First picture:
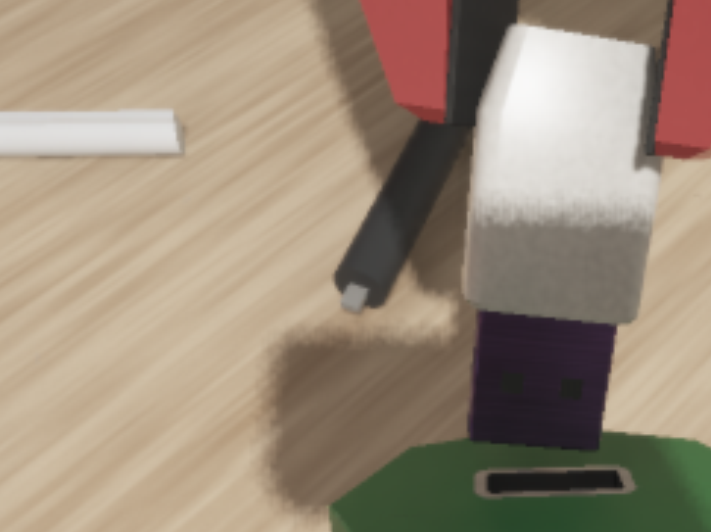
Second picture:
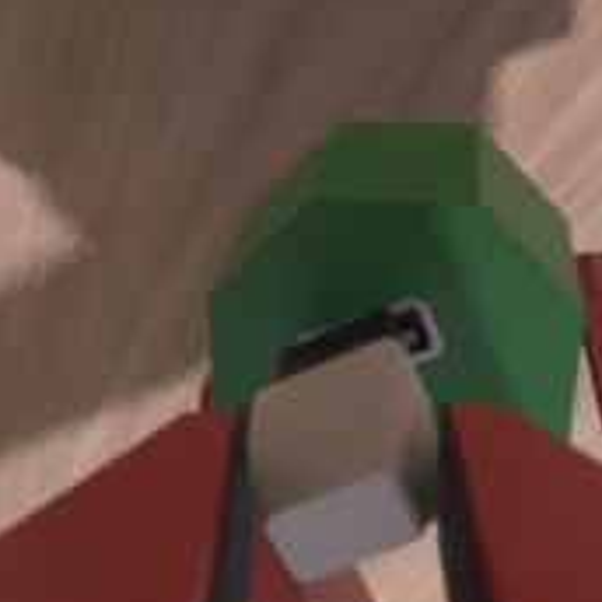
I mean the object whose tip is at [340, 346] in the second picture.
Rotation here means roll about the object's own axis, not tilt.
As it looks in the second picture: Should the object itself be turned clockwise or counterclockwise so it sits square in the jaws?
Clockwise
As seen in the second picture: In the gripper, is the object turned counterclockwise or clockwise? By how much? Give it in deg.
23° counterclockwise
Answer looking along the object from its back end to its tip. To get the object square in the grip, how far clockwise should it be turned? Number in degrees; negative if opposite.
23
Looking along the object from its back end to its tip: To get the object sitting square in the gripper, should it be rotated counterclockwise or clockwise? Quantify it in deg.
23° clockwise
